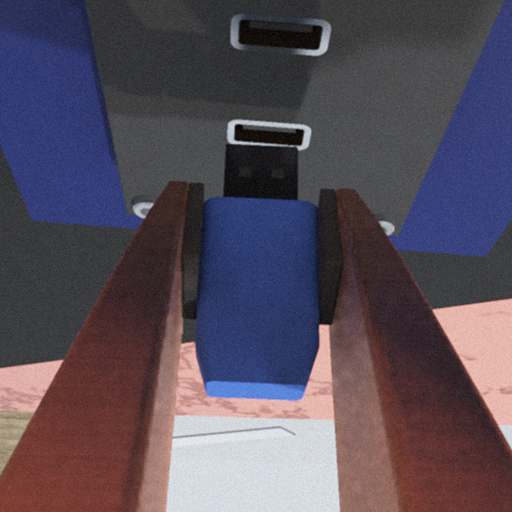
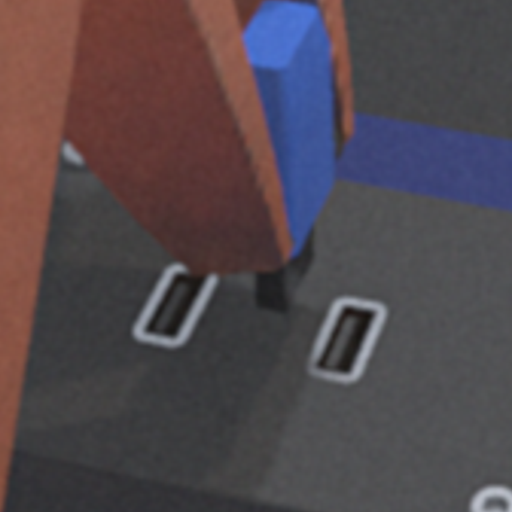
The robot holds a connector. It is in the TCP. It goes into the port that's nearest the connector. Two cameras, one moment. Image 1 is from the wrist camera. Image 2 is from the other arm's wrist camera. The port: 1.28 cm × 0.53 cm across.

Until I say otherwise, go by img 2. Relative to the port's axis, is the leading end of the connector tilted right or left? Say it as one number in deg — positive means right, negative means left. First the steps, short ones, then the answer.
Leading end at (285, 282)
30 mm back along its center line: (277, 106)
If it were straight, that would be at (274, 111)
The difference has a component of 3.5 px right
At about 7.7 px/mm, that's 3.5 / 7.7 = 0.5 mm
Its rear end leans asin(0.5 / 30) = 1° that way, so its leading end points left
=> -1
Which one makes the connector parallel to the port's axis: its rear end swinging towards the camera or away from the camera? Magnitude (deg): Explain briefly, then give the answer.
If it were straight, the connector would be seen about 46° from end-on
It's seen about 48° from end-on
Its rear end leans 48 - 46 = 2° away from the camera, so its leading end points towards the camera
=> Towards, 2°
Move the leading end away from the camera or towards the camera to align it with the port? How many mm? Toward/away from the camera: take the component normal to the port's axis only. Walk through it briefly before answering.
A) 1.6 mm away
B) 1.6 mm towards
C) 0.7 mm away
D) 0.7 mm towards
Img 2: leading end at (285, 282), port at (346, 339)
Img 1: leading end at (261, 152), port at (268, 135)
Let g be the gap along the axis, d the offset away from img 2's camera, and s the offset to the right in img 2
s ≈ -8.0 mm
In img 2 it looks 8.0 mm out along the axis: 0.71 g + 0.71 d + 0.01 s = 8.0
In img 1 it looks 2.9 mm out along the axis: 0.8 g - 0.2 d + 0.57 s = 2.9
Solving: g = 9.7 mm, d = 1.6 mm
=> B
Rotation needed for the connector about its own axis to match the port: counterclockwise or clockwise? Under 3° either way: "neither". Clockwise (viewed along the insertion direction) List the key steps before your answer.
Across its leading end, its midline runs from (270, 279) to (301, 285)
Matched to the port, that would run from (270, 279) to (301, 285)
So it's rolled about 0°
=> neither
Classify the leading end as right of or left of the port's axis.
Left
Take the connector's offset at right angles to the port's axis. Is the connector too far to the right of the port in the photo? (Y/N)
N
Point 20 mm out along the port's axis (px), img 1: (262, 229)
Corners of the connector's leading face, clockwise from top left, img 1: (225, 142), (298, 145), (295, 161), (225, 158)
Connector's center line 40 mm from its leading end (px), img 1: (255, 380)
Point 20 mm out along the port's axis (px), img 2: (341, 230)
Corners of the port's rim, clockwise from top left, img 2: (343, 303), (378, 310), (350, 376), (313, 368)
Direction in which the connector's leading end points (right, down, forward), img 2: [0.00, 0.89, 0.46]
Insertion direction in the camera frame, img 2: [0.01, 0.87, 0.49]
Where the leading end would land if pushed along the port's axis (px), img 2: (288, 334)
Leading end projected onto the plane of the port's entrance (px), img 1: (264, 106)
